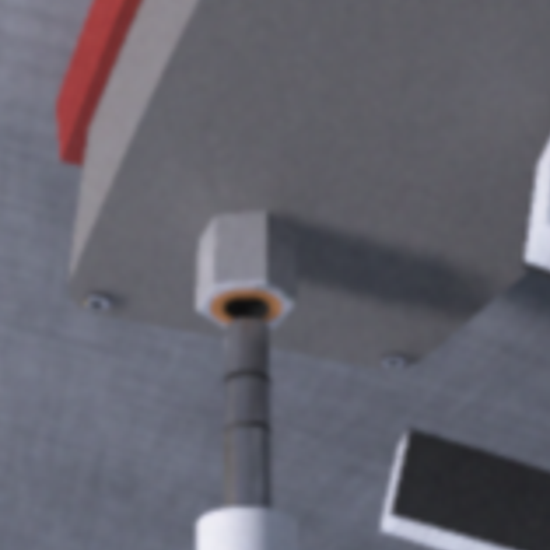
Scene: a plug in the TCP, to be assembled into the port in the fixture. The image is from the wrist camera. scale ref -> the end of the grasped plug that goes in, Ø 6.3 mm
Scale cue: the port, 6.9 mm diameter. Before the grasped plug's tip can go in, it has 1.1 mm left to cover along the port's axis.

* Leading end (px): (247, 324)
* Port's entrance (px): (246, 308)
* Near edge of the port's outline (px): (246, 295)
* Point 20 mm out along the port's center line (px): (244, 438)
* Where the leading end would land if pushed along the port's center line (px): (247, 317)

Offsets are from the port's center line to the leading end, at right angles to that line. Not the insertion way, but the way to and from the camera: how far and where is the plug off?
3 mm too far from the camera

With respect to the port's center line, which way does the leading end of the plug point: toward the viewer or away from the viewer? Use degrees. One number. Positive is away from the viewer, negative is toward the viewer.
0
